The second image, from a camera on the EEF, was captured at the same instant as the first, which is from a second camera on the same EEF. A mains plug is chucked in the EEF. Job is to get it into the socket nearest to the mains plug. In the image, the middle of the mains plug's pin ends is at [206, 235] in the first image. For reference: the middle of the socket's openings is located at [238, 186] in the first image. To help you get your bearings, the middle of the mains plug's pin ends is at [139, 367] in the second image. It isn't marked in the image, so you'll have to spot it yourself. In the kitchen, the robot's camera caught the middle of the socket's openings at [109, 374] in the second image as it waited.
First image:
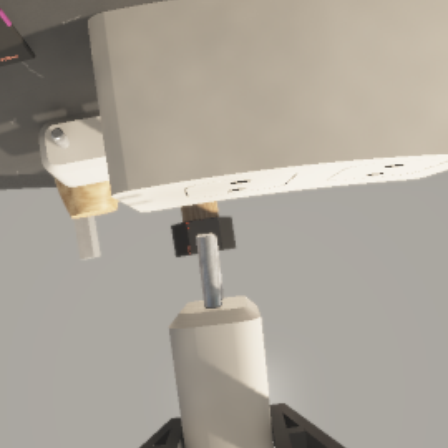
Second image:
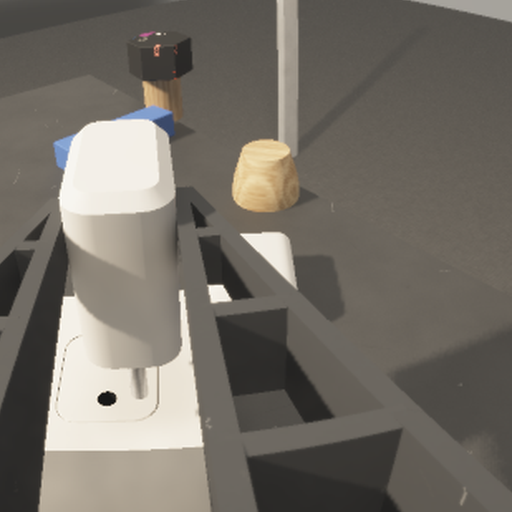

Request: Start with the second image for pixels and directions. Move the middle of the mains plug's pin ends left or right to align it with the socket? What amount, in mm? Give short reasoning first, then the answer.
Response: Tip at [139, 367], socket at [109, 374]
Gap along the axis ≈ 12.4 mm
Pushed straight in, it lands at [144, 396]
Its miss has a component of 30.2 px right
Scale that way ≈ 3.48 px/mm
Offset = 30.2 / 3.48 = 8.7 mm
Answer: Left, 8.7 mm
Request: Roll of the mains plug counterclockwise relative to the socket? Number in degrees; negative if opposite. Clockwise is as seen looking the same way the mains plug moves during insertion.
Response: 2
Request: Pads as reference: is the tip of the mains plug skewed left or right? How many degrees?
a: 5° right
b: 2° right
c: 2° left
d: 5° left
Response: c
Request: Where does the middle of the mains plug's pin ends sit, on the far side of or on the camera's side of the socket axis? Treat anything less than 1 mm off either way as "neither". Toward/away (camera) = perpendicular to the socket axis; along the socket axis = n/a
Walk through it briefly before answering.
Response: The second image: tip at [139, 367], socket at [109, 374]
The first image: tip at [206, 235], socket at [238, 186]
Let g be the gap along the axis, d the offset away from the second image's camera, and s the offset to the right in the second image
s ≈ 8.7 mm
In the second image it looks 0.2 mm out along the axis: 0.68 g + 0.73 d - 0.03 s = 0.2
In the first image it looks 11.3 mm out along the axis: 0.99 g + 0.1 d + 0.01 s = 11.3
Solving: g = 12.4 mm, d = -10.9 mm
Answer: Camera's side
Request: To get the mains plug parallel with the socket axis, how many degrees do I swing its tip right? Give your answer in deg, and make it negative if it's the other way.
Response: 2
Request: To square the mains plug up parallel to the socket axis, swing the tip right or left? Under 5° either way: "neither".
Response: neither
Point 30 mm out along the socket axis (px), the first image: [254, 293]
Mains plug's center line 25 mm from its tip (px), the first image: [217, 330]
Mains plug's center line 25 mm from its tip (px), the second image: [131, 298]
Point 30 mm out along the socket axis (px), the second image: [93, 299]
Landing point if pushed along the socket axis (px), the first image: [199, 188]
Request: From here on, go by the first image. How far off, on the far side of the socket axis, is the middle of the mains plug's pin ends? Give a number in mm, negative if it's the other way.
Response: -9.6
